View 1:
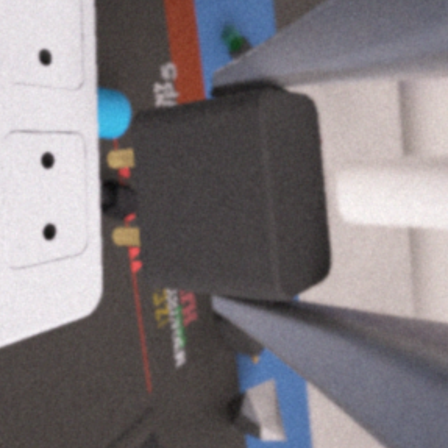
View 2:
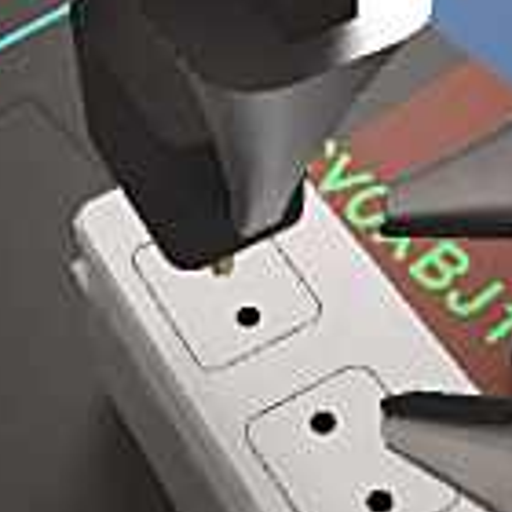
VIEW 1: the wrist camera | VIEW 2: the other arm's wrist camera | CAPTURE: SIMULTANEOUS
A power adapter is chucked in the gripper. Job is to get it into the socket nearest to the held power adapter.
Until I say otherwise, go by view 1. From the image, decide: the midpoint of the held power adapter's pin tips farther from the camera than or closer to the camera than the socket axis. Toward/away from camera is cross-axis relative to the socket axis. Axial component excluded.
farther

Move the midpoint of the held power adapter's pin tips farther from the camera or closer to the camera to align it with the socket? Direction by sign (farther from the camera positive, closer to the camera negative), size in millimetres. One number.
-5

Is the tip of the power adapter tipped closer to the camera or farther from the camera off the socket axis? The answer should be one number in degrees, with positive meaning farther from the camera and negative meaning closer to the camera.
1

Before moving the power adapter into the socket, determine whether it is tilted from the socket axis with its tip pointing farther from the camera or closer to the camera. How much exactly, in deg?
farther, 1°

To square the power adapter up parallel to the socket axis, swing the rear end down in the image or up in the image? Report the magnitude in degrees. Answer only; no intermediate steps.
down, 3°

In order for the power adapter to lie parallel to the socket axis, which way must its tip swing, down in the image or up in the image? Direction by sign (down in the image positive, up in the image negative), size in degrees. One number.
-3
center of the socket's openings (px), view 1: [48, 196]
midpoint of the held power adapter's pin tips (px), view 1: [115, 197]
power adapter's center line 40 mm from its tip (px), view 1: [257, 191]
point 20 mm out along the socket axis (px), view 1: [102, 198]
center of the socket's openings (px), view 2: [224, 283]
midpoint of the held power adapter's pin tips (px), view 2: [196, 231]
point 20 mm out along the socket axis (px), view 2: [218, 221]
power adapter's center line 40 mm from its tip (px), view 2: [188, 83]
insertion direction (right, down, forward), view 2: [0.01, 0.62, 0.78]
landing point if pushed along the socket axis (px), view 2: [204, 292]
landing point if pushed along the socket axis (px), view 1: [62, 195]
